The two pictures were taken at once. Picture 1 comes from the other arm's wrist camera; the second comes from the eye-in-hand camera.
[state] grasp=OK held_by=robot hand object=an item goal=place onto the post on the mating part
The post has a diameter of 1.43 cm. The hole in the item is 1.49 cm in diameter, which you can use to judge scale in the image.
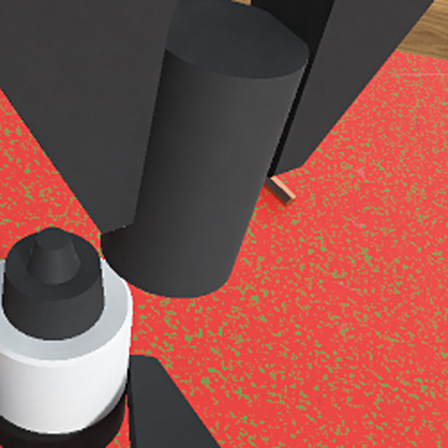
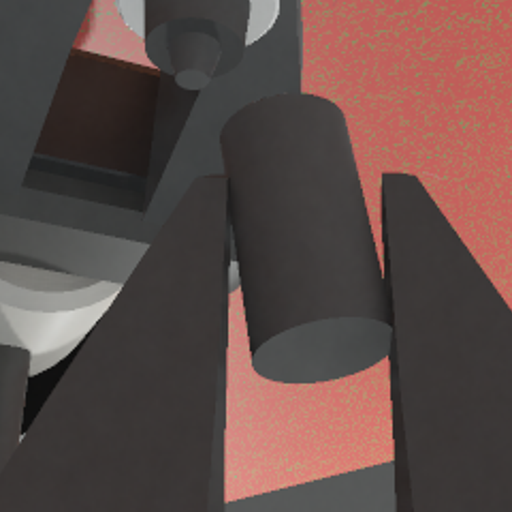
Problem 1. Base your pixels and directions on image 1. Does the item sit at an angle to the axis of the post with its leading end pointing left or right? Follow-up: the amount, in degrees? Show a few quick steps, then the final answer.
Leading end at x=165, y=252
30 mm back along its center line: x=227, y=40
If it were straight, that would be at x=189, y=49
The difference has a component of 39.5 px right
At about 9.77 px/mm, that's 39.5 / 9.77 = 4.0 mm
Its back end leans asin(4.0 / 30) = 8° that way, so its leading end points left
Answer: Left, 8°
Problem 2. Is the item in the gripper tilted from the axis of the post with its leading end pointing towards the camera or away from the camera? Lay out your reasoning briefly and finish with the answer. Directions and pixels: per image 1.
Leading end at x=165, y=252
30 mm back along its center line: x=227, y=40
If it were straight, that would be at x=189, y=49
The difference has a component of 13.5 px away from the camera
At about 5.43 px/mm, that's 13.5 / 5.43 = 2.5 mm
Its back end leans asin(2.5 / 30) = 5° that way, so its leading end points towards the camera
Answer: Towards
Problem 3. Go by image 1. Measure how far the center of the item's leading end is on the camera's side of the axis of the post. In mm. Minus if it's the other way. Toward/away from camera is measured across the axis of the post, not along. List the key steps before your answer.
Image 1: leading end at x=165, y=252, post at x=52, y=238
Image 2: leading end at x=282, y=130, post at x=192, y=79
Let g be the gap along the axis, d the offset away from image 1's camera, and s the offset to the right in image 1
s ≈ 14.4 mm
In image 1 it looks -1.8 mm out along the axis: 0.7 g + 0.71 d - 0.06 s = -1.8
In image 2 it looks 5.9 mm out along the axis: 0.8 g - 0.55 d + 0.22 s = 5.9
Solving: g = 1.5 mm, d = -2.8 mm
Answer: 2.8
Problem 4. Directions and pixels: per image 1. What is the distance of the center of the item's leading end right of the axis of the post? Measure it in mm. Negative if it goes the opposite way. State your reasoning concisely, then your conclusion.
Leading end at x=165, y=252, post at x=52, y=238
Gap along the axis ≈ 1.4 mm
Pushed straight on, it lands at x=165, y=260
Its miss has a component of 113.3 px right
Scale that way ≈ 7.85 px/mm
Offset = 113.3 / 7.85 = 14.4 mm
Answer: 14.4
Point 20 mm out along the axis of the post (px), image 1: x=51, y=115
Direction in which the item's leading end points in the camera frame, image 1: [-0.13, 0.76, 0.64]
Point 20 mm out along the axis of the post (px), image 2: x=182, y=220
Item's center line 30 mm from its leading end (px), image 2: x=323, y=346
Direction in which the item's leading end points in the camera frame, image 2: [-0.16, -0.74, 0.66]
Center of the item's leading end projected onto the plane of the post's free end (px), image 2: x=282, y=121
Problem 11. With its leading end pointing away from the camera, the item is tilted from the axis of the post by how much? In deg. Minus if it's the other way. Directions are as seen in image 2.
1
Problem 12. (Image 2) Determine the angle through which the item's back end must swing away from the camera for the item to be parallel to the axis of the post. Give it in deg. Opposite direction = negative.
1
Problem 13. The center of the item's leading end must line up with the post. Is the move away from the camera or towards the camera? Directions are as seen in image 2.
Towards
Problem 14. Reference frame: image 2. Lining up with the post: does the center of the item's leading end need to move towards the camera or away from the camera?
Towards
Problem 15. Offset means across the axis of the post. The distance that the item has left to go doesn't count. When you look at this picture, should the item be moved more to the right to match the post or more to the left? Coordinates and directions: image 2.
left
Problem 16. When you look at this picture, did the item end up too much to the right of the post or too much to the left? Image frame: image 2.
right
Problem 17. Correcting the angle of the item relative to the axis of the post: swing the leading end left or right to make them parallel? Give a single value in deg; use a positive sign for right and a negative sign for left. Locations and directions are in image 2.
9
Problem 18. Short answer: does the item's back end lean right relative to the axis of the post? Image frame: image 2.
Yes
